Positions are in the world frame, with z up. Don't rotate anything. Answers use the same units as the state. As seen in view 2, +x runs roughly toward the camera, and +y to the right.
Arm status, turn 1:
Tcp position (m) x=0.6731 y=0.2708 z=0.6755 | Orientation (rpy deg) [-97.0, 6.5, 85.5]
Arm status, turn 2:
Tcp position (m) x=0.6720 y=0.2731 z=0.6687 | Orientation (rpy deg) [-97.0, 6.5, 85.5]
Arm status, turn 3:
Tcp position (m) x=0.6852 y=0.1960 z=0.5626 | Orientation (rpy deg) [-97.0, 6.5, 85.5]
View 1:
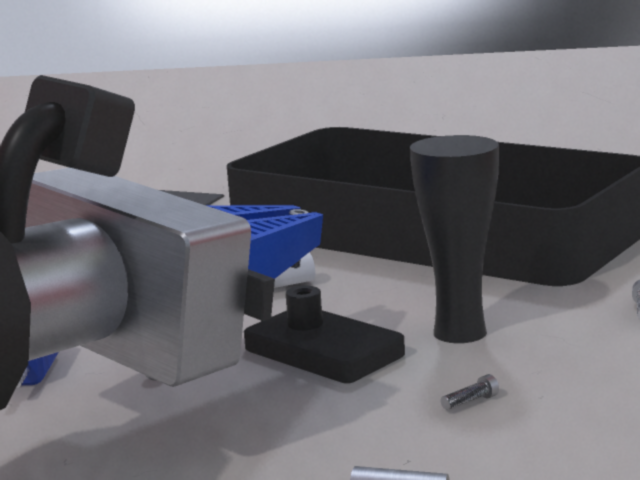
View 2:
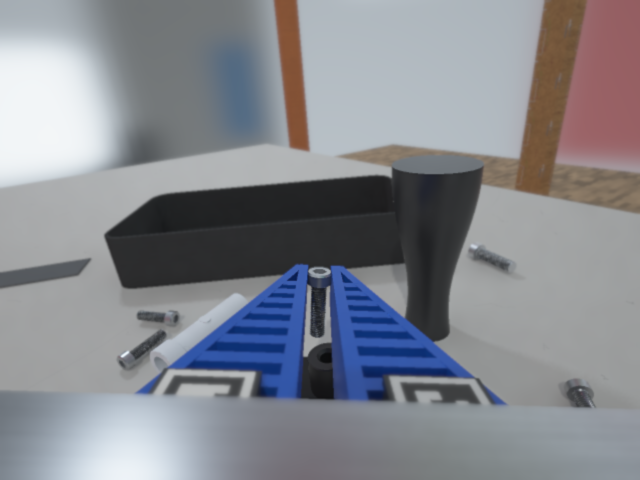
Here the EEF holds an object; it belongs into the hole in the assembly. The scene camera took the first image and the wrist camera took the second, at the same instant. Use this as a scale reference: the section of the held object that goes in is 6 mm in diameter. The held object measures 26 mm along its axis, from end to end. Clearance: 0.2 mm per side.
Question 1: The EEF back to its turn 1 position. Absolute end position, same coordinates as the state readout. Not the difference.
x=0.6731 y=0.2708 z=0.6755
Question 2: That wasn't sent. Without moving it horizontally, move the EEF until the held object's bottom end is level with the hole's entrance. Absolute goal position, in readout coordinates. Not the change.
x=0.6852 y=0.1960 z=0.5506
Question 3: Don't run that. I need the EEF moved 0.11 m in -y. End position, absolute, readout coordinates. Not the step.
x=0.6852 y=0.0860 z=0.5626
